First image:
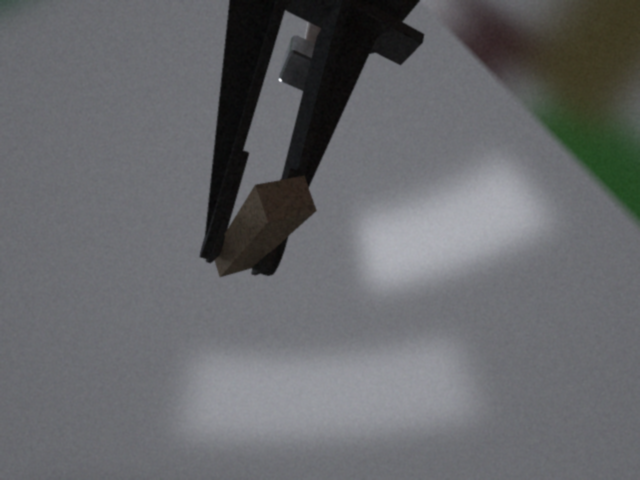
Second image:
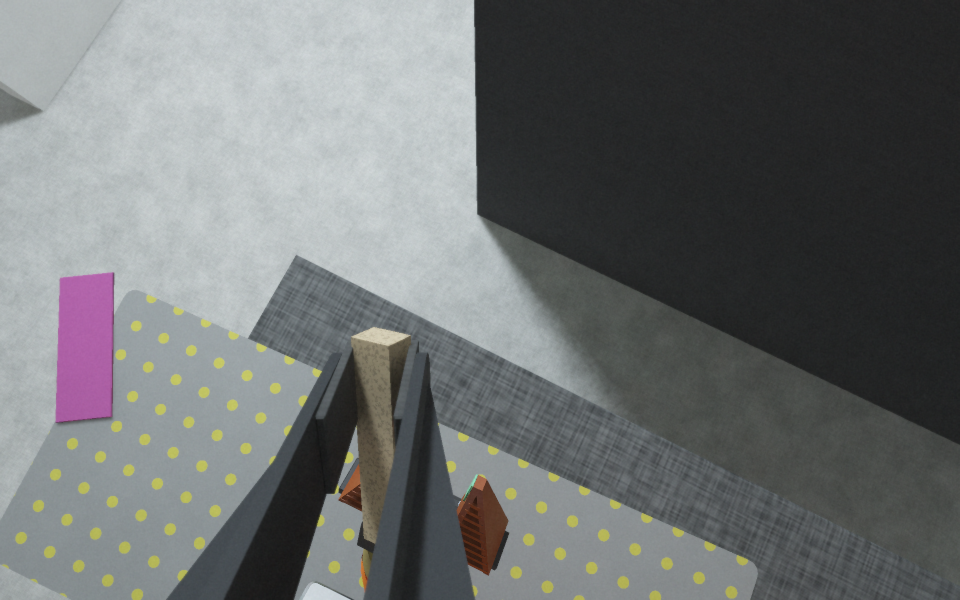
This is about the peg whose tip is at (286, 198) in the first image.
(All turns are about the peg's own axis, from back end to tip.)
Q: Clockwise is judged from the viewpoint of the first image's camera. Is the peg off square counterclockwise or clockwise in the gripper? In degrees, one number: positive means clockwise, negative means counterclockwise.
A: -31.5
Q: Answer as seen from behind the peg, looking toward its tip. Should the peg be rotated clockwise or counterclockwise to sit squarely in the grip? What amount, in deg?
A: 31.5° counterclockwise
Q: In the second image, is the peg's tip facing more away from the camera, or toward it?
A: Away
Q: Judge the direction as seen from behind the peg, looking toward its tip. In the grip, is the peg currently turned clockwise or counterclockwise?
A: Clockwise
